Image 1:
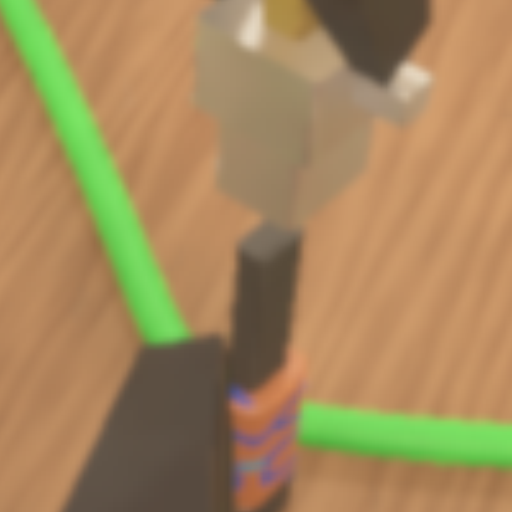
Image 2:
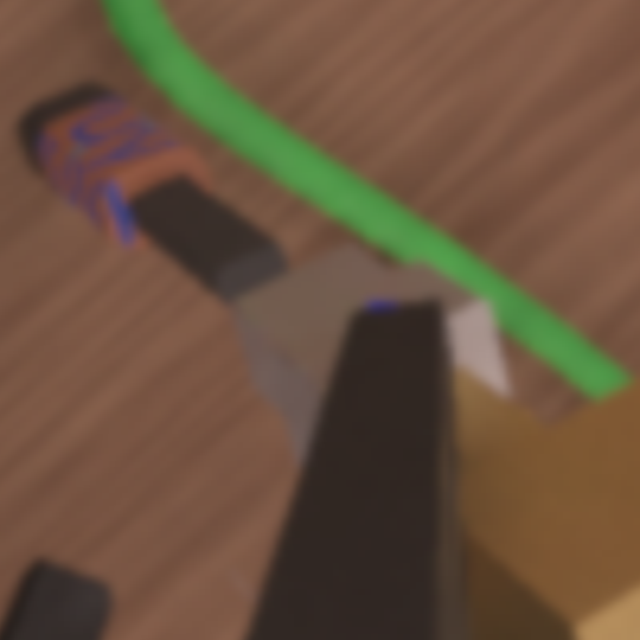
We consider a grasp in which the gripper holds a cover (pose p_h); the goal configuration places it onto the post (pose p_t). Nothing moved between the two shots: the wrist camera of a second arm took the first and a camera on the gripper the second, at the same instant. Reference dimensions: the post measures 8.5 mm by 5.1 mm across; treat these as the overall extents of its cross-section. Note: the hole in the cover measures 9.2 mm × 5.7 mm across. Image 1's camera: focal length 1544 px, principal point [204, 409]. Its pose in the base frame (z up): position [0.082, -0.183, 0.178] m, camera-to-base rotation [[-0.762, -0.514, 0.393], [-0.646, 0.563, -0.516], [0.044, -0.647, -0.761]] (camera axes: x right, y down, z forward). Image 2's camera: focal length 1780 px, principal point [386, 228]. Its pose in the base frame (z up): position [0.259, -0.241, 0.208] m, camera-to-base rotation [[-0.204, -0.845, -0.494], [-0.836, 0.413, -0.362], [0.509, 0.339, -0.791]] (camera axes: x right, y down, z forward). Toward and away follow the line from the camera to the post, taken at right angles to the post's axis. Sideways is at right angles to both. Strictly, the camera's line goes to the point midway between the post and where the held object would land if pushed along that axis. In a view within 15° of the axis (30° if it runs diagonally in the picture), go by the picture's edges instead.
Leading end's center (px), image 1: [291, 179]
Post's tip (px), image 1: [270, 236]
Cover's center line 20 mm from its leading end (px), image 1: [307, 38]
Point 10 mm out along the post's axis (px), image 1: [277, 173]
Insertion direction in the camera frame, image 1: [-0.04, 0.65, 0.76]
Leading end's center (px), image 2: [303, 316]
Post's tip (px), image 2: [253, 275]
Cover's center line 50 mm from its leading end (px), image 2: [587, 544]
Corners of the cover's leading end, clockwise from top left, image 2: [227, 301], [352, 239], [375, 330], [255, 393]
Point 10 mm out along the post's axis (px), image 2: [296, 309]
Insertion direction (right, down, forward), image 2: [-0.51, -0.34, 0.79]
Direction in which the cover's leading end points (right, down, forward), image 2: [-0.51, -0.34, 0.79]
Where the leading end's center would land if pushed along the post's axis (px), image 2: [262, 283]
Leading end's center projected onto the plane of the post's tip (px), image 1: [284, 238]
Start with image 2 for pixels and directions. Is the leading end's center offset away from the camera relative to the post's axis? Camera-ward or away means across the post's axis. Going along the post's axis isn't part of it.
Yes
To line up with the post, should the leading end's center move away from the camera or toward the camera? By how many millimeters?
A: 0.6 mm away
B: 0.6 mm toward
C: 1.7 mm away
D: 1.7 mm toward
D
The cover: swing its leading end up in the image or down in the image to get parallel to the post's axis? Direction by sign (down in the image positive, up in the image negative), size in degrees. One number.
+0.1
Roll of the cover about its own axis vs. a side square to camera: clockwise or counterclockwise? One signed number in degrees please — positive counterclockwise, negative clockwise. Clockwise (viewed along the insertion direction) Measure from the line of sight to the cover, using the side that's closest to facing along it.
-29.8
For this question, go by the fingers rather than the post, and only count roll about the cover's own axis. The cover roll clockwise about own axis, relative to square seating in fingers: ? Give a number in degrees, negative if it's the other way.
0.0
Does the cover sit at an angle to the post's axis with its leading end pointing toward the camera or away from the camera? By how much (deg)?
Toward, 0.1 degrees
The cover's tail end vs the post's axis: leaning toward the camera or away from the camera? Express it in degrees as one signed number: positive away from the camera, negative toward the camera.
+0.1
